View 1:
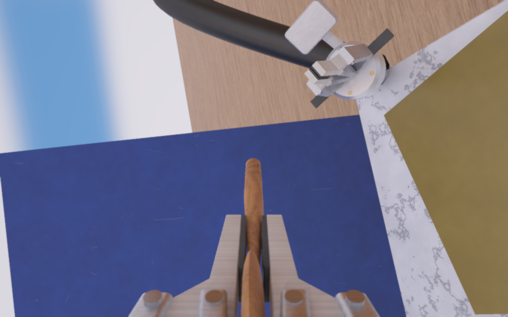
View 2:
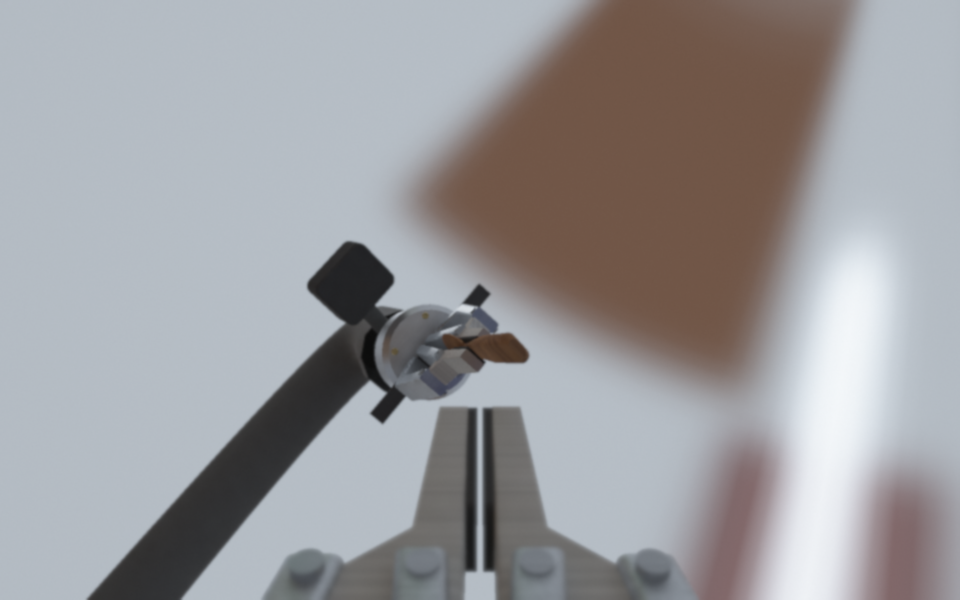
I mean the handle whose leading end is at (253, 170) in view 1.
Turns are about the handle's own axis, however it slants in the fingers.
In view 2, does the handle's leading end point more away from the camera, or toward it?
Toward
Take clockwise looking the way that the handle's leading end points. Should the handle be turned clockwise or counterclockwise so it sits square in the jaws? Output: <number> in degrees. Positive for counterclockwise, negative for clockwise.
-5
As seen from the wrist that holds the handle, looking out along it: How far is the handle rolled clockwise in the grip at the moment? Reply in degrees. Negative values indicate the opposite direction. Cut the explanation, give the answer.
-5
